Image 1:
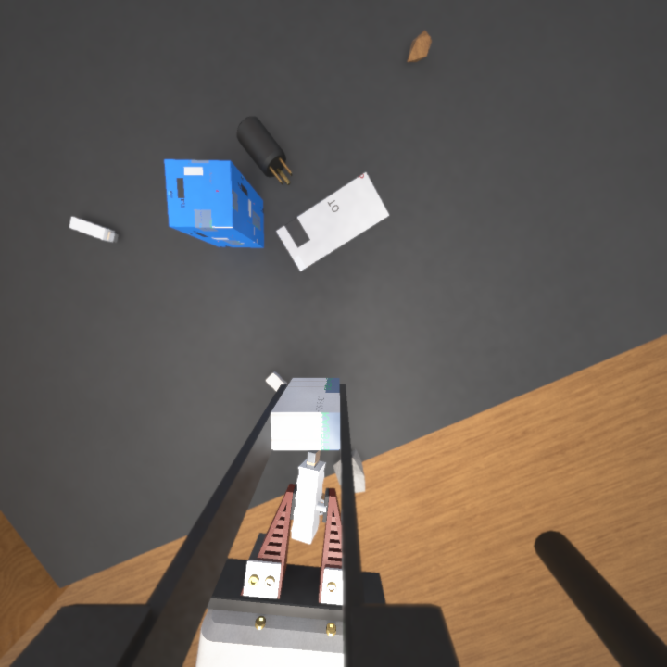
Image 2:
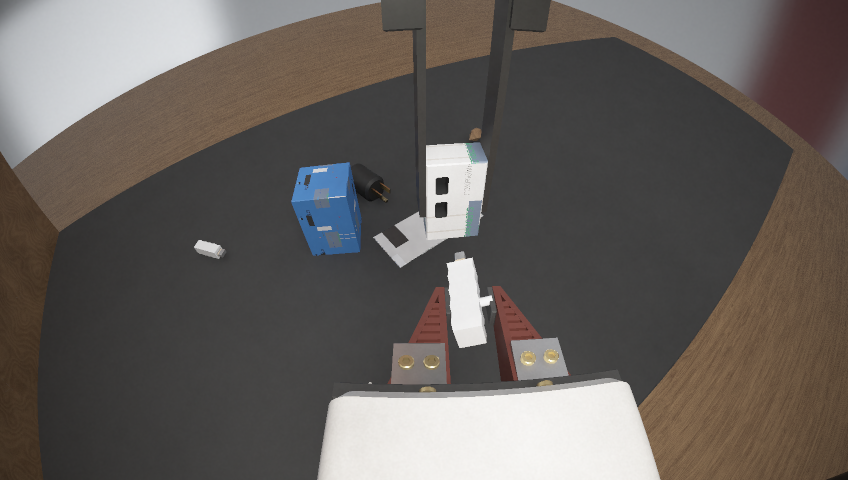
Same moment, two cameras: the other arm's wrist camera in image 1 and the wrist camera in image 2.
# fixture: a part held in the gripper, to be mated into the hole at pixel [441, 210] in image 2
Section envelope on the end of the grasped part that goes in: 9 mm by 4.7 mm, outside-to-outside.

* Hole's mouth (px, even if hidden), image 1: (299, 420)
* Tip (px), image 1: (314, 450)
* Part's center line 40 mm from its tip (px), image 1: (306, 524)
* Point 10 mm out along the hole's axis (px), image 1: (300, 438)
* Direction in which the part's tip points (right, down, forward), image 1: [0.11, -0.99, 0.07]
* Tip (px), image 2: (461, 259)
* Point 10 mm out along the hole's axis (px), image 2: (444, 225)
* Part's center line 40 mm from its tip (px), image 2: (469, 327)
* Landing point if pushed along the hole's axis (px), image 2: (452, 224)
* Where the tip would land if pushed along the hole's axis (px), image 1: (313, 411)
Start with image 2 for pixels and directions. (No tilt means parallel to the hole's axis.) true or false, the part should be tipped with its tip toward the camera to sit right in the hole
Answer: true
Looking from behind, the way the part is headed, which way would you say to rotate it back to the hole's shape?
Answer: Clockwise.
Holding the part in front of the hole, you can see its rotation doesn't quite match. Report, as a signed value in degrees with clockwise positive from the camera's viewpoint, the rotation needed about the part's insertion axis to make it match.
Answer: +15.1 degrees
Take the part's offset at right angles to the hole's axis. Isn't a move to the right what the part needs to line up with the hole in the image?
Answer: No
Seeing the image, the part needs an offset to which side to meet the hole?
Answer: The left
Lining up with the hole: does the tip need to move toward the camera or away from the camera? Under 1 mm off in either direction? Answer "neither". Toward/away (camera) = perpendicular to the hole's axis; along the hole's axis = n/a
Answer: Toward
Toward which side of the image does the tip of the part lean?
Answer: Right
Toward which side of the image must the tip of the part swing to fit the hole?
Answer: Left
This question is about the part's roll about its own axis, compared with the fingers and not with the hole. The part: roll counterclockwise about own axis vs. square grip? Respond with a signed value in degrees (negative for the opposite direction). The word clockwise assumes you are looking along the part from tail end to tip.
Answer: +15.7
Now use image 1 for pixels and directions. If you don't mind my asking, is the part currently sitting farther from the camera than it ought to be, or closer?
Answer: farther
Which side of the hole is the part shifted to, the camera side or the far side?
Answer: The far side, 9.5 mm.
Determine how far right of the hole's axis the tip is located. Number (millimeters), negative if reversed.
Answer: +7.4
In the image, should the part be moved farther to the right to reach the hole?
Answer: No
